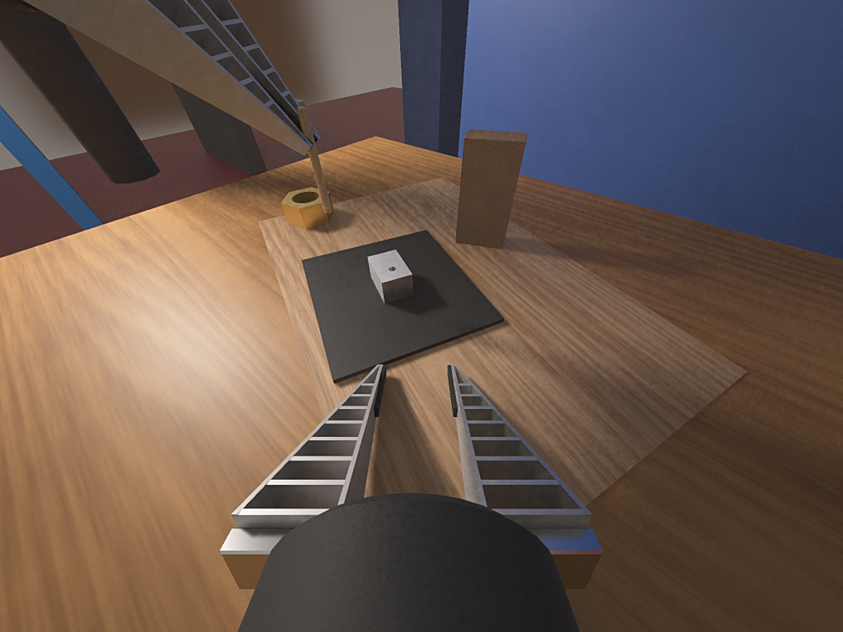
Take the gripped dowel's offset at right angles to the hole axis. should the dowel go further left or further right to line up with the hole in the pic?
further right

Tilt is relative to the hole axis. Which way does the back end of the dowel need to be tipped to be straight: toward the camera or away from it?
The back end needs to be tipped away from the camera.

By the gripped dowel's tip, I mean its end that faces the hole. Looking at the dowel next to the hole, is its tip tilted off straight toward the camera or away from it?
Its tip is tilted off away from the camera.

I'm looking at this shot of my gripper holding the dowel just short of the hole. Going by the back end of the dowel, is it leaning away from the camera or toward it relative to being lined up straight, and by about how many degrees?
Toward the camera, 3°

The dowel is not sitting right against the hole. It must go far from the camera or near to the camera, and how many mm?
Near to the camera, by 10.1 mm.

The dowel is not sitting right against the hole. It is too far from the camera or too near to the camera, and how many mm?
Too far from the camera, by 10.1 mm.
